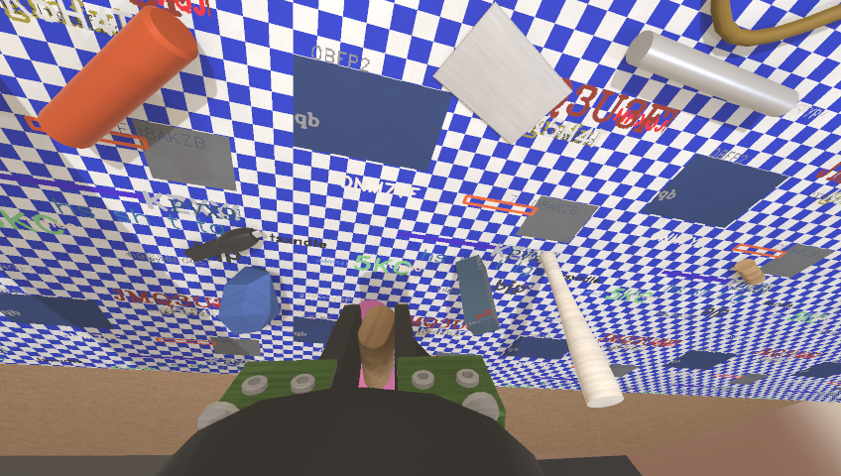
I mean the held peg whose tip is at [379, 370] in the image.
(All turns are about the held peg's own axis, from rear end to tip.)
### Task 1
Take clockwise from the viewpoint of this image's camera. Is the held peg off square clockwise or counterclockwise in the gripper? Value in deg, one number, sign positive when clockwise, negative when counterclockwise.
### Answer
20
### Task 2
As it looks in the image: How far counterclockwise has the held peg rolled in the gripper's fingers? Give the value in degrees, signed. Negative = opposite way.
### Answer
-20
